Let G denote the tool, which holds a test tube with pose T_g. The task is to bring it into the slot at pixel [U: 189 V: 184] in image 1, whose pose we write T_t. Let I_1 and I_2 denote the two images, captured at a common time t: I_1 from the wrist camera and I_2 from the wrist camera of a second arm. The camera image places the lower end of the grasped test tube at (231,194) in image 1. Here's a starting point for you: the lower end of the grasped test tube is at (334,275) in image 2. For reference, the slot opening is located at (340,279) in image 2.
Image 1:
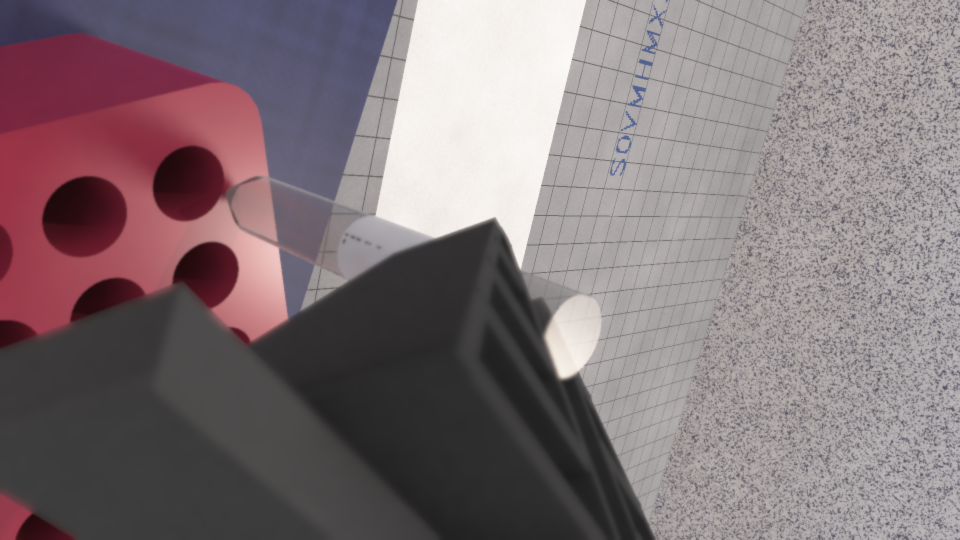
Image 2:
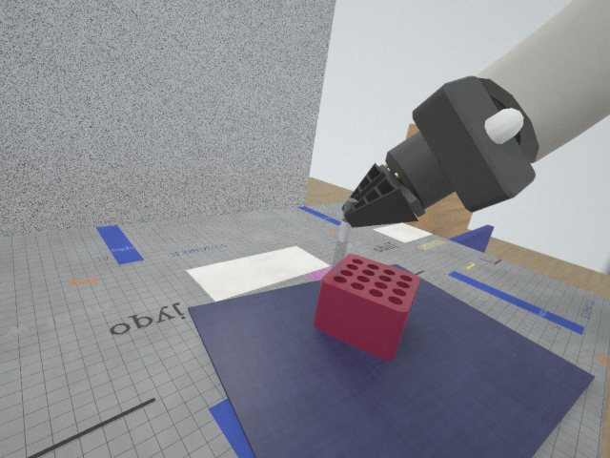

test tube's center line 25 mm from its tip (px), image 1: (313,228)
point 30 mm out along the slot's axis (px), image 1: (299,239)
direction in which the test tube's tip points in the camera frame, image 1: [-0.69, -0.27, 0.67]
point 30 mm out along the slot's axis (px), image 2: (346,250)
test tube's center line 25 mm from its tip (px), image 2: (340,252)
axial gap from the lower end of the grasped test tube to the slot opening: 0.03 cm
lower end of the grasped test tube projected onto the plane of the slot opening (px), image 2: (334,275)
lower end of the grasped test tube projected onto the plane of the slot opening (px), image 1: (231,193)
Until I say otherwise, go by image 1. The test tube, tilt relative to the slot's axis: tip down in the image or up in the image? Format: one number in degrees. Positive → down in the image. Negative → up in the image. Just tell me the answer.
2
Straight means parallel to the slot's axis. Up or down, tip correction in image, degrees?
Up 2°
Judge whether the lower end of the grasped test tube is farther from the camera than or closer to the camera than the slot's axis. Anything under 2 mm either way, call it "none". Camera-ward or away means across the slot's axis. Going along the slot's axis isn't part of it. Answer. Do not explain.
farther
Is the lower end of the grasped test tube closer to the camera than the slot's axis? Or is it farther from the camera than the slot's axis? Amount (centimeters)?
0.80 cm farther
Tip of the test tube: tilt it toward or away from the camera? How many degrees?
Toward, 5°
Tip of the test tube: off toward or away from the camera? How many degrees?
Away, 5°
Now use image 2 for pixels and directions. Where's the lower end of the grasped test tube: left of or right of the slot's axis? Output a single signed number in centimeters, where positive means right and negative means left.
-0.57
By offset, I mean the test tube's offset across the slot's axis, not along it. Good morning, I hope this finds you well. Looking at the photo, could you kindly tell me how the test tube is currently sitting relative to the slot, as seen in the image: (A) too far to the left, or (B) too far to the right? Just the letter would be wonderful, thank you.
A
